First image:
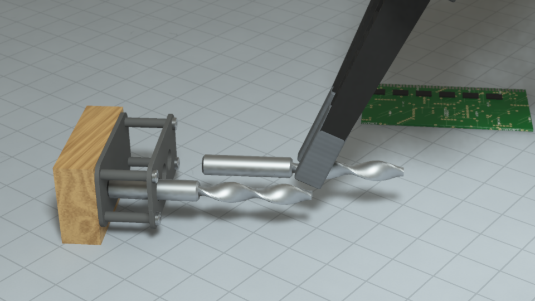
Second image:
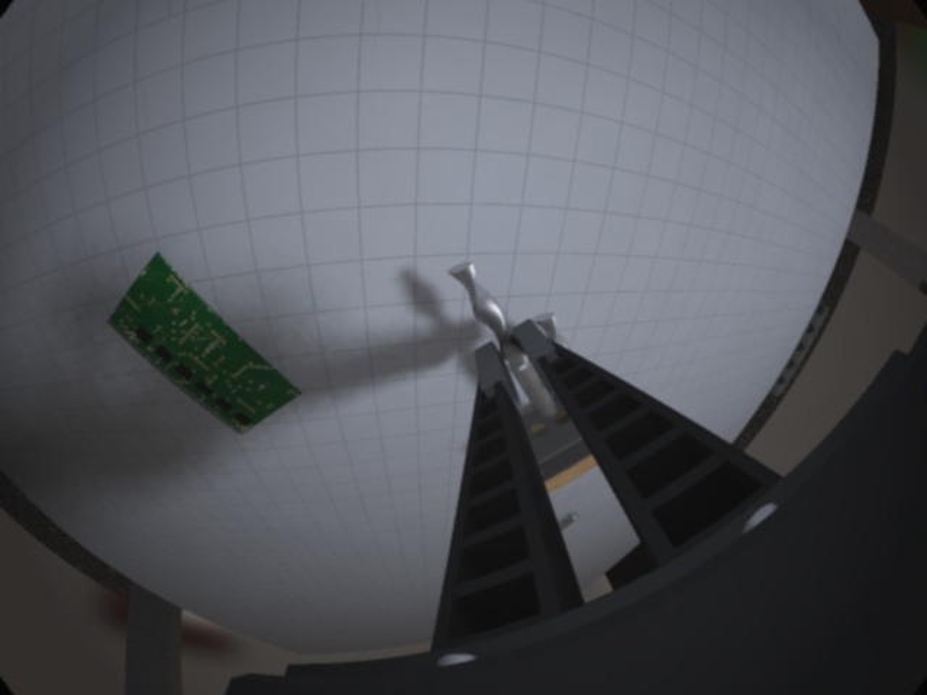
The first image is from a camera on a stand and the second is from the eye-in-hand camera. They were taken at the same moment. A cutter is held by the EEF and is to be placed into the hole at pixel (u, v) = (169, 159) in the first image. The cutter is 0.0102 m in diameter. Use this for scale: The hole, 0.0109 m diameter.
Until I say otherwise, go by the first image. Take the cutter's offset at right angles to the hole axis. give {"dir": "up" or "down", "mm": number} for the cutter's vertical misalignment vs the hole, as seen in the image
{"dir": "down", "mm": 1.7}

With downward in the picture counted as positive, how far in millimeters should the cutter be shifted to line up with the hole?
-1.7 mm

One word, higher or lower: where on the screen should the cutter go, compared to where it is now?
higher

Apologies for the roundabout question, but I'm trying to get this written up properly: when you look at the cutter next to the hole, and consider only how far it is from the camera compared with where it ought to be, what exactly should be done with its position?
Move it farther from the camera

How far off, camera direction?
10.5 mm too close to the camera.

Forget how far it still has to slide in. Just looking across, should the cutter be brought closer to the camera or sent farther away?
farther away
